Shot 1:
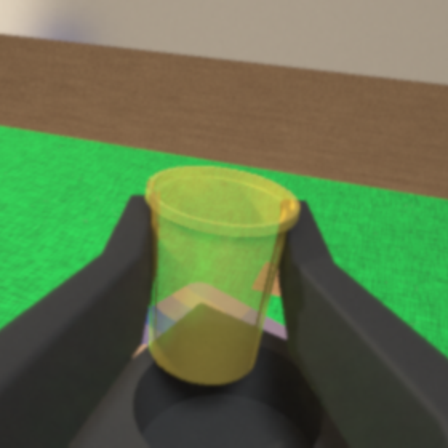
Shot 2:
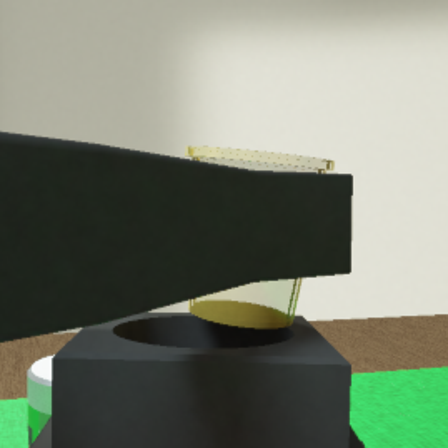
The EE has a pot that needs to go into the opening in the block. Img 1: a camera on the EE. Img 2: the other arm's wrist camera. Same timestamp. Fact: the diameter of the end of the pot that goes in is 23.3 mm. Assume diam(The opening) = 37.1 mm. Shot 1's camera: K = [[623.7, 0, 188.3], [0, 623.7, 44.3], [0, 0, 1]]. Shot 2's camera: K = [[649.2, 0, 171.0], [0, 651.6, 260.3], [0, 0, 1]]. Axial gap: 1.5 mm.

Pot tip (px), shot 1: (202, 347)
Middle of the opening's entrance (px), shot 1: (227, 400)
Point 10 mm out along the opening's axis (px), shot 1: (228, 354)
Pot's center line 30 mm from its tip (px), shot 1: (219, 217)
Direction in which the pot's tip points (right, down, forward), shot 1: [-0.12, 0.98, 0.14]
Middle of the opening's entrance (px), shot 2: (202, 330)
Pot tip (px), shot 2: (240, 314)
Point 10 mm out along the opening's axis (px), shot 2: (203, 281)
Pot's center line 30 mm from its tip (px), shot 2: (256, 179)
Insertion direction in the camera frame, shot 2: [-0.01, 1.00, 0.07]
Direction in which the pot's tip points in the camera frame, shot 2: [-0.10, 0.99, 0.14]
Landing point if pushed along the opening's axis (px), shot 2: (240, 321)
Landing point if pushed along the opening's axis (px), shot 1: (202, 353)

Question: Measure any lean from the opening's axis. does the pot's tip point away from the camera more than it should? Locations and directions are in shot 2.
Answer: yes

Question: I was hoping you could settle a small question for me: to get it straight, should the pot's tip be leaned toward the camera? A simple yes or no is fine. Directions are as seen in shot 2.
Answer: Yes

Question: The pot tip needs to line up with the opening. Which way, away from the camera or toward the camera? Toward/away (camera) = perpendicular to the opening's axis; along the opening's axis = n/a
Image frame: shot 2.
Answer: Toward

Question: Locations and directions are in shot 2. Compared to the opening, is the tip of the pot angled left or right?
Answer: Left.

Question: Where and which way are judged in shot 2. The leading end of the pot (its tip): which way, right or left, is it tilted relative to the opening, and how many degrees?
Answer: Left, 6°

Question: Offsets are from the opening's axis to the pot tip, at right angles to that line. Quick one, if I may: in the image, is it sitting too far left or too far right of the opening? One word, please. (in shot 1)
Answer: left

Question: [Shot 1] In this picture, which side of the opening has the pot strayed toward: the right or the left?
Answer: It has strayed toward the left.
